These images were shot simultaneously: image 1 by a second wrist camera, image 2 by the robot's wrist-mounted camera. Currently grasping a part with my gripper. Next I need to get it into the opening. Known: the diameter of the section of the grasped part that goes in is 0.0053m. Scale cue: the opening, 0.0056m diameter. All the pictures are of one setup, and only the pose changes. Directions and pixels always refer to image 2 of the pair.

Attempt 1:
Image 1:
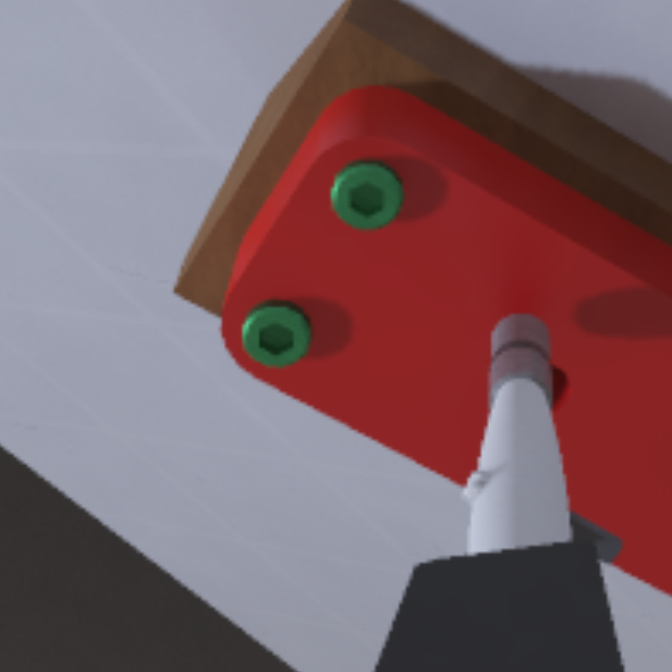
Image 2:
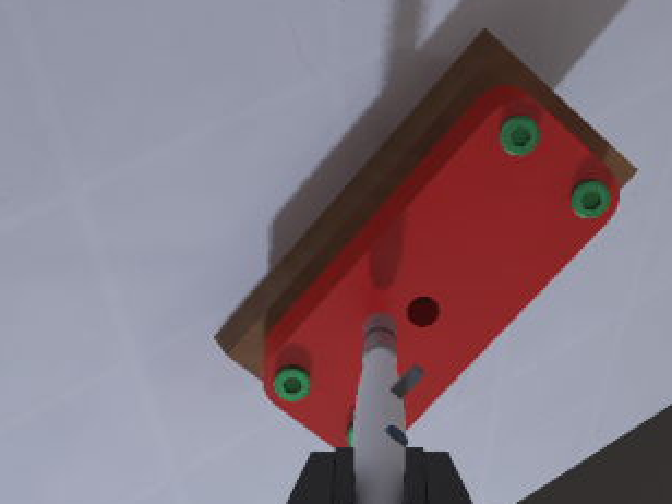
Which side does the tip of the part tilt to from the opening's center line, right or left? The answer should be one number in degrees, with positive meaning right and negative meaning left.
4.1
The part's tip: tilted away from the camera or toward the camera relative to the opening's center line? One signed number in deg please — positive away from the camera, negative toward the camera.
-0.3
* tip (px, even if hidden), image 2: x=379, y=324
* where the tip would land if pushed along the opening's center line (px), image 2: x=378, y=317

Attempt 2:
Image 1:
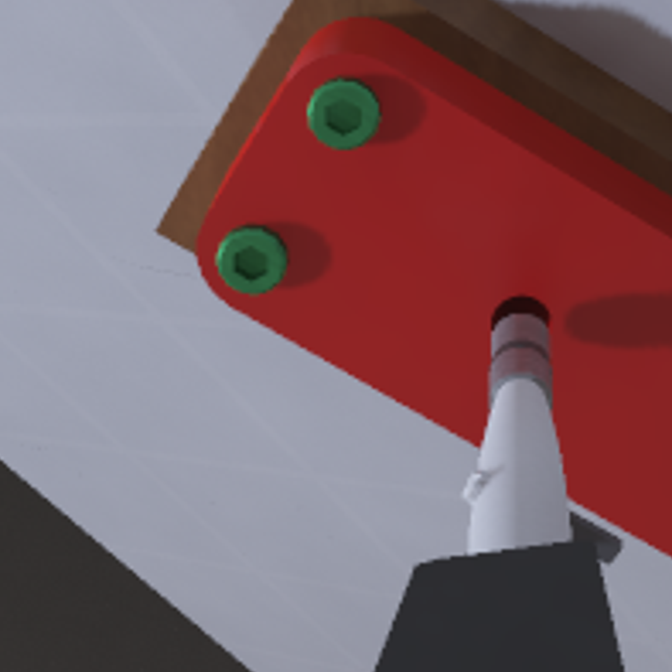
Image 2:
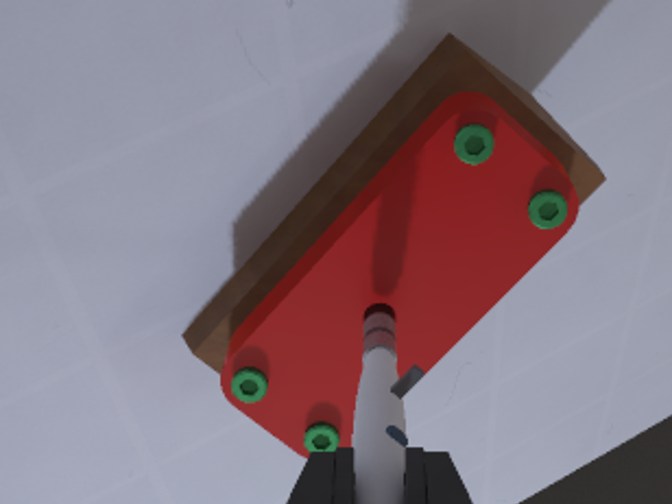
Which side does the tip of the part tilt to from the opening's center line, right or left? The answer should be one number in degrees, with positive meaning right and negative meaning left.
0.0
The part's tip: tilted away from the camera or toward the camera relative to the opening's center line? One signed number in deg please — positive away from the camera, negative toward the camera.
0.0
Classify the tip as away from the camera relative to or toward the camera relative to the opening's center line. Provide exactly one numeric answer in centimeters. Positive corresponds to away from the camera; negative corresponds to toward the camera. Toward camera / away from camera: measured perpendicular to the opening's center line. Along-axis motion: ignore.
0.00
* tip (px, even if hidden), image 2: x=379, y=324
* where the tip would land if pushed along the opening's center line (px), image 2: x=379, y=318
